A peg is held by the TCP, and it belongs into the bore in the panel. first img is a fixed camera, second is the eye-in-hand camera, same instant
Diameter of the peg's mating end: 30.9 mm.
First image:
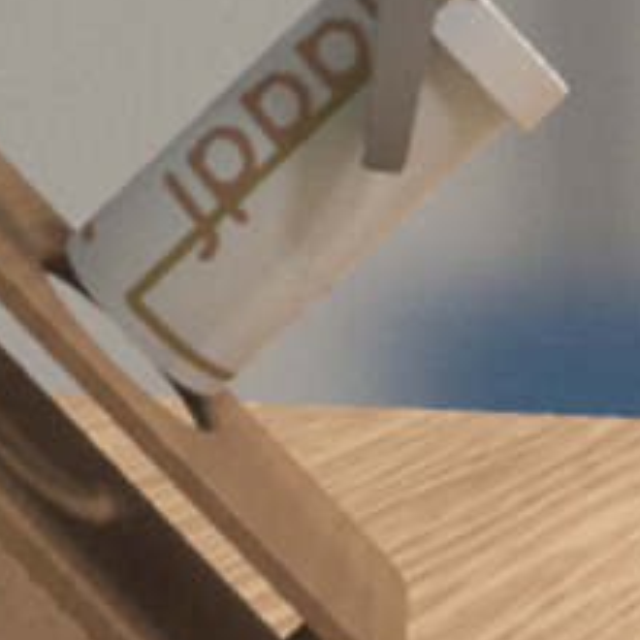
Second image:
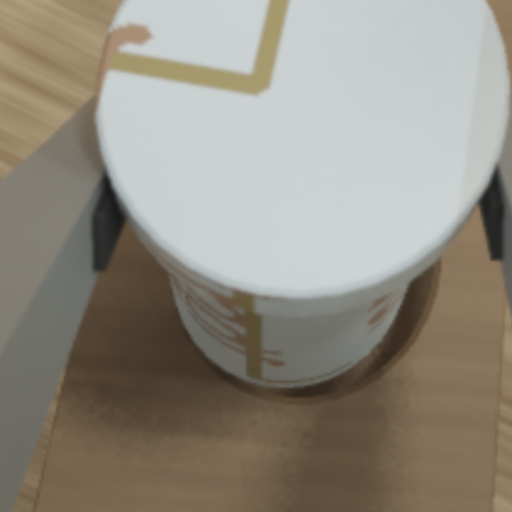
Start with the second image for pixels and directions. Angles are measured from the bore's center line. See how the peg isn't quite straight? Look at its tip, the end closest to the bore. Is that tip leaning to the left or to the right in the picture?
Left
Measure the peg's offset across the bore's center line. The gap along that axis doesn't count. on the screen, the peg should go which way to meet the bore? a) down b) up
b
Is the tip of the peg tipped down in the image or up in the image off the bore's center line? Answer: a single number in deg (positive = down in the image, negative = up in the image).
0
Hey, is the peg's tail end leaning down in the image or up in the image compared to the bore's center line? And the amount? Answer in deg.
0°
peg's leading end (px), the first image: (143, 315)
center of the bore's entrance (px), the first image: (131, 340)
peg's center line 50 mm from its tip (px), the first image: (394, 77)
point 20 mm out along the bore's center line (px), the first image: (231, 242)
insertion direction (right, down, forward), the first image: [-0.72, 0.70, 0.01]
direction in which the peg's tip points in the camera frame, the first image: [-0.72, 0.69, 0.07]
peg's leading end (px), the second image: (291, 258)
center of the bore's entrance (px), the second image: (307, 255)
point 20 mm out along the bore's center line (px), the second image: (302, 215)
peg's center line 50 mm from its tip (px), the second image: (302, 136)
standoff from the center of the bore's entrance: 3.4 mm
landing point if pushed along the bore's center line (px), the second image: (292, 264)
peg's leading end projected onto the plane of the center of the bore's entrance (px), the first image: (127, 331)
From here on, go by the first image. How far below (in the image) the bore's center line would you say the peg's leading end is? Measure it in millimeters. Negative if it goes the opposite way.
-1.3
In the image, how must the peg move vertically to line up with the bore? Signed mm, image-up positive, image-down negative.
-1.3 mm
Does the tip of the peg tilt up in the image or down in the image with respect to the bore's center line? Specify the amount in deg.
up, 1°
